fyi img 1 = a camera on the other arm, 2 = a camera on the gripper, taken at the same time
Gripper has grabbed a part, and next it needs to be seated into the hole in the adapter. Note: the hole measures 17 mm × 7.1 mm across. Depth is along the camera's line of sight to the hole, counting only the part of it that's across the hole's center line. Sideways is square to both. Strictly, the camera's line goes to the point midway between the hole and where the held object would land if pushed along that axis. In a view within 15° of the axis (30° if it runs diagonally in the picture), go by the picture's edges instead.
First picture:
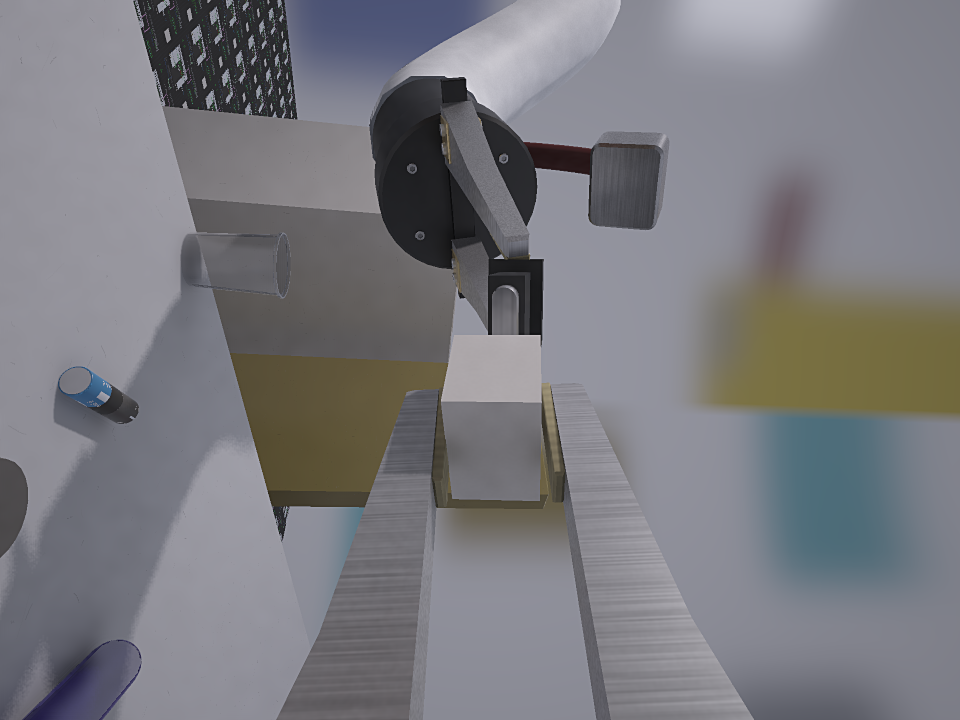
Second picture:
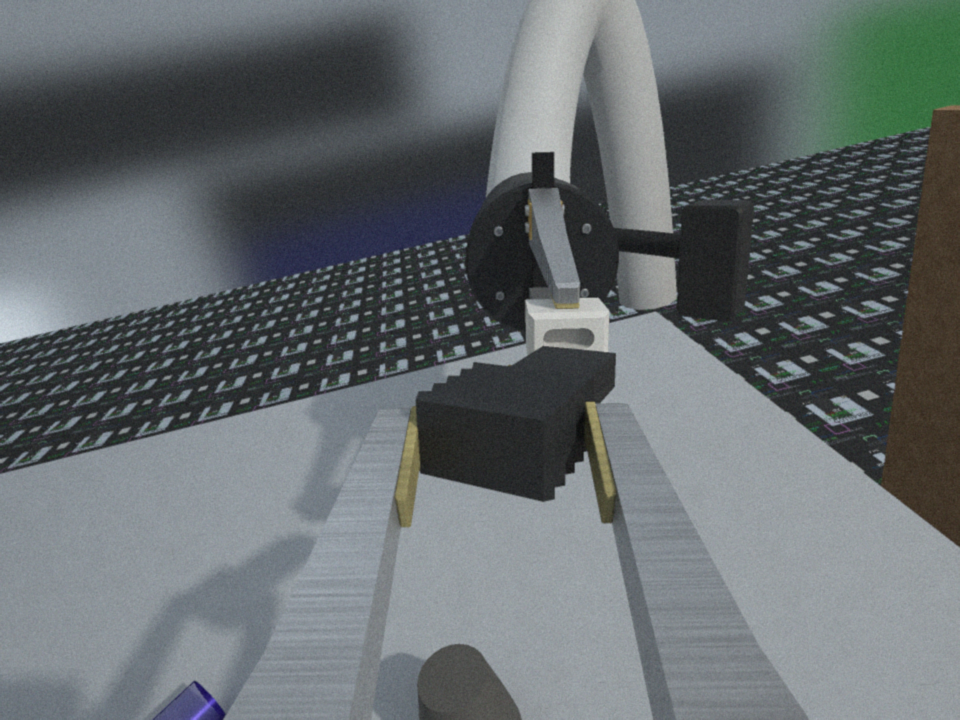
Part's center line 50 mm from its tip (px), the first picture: (516, 303)
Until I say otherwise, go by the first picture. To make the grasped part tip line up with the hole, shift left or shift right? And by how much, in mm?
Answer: Right, 0.3 mm
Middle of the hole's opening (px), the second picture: (568, 338)
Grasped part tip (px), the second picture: (585, 359)
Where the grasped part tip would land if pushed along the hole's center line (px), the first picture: (500, 372)
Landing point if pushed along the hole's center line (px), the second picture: (575, 339)
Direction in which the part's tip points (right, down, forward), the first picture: [-0.11, 0.17, -0.98]
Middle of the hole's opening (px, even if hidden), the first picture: (500, 380)
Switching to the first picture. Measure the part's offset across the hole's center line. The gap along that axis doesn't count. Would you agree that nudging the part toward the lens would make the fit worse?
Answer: Yes
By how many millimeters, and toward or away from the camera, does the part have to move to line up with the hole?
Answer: 2.1 mm away from the camera.
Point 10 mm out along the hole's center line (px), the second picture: (572, 347)
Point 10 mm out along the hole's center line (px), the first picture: (502, 353)
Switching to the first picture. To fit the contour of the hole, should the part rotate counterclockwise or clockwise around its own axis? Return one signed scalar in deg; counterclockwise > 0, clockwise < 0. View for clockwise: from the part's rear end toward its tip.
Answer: 0
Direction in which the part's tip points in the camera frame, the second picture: [0.45, -0.25, 0.86]
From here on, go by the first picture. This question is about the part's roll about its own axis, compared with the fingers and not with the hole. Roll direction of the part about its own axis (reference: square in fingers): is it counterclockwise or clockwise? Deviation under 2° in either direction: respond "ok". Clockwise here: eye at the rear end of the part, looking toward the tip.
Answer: ok
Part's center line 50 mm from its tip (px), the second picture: (514, 418)
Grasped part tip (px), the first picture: (504, 318)
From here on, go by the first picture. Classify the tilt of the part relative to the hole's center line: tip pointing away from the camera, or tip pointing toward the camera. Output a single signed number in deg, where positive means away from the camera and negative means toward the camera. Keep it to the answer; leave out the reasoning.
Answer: -26
